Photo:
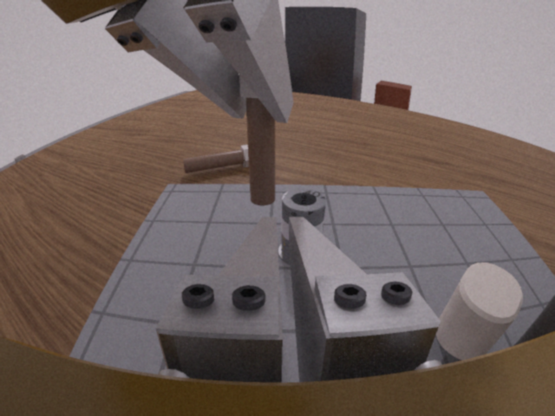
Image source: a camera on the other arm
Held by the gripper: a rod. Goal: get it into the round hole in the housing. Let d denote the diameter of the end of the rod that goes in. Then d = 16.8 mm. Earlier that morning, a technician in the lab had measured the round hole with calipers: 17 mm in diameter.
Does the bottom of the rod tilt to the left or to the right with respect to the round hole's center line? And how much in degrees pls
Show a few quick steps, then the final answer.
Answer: Bottom at x=262, y=199
50 mm back along its center line: x=261, y=127
If it were straight, that would be at x=261, y=127
The difference has a component of 0.0 px to the right
At about 1.68 px/mm, that's 0.0 / 1.68 = 0.0 mm
Its rear end leans asin(0.0 / 50) = 0° that way
Final answer: 0°
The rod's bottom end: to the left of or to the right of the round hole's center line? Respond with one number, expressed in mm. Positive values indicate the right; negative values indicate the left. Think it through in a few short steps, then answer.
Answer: Bottom at x=262, y=199, round hole at x=304, y=198
Gap along the axis ≈ 0.2 mm
Pushed straight in, it lands at x=262, y=199
Its miss has a component of 41.2 px to the left
Scale that way ≈ 1.49 px/mm
Offset = 41.2 / 1.49 = 27.7 mm
Final answer: -27.7
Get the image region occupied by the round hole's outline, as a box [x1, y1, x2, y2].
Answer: [291, 192, 316, 205]
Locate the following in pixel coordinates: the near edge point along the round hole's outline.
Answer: x=304, y=205
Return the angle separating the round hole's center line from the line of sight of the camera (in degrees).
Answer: 59°
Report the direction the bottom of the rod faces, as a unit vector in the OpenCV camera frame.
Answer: [0.01, 0.84, 0.55]
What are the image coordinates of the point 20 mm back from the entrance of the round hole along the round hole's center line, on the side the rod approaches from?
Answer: x=305, y=172
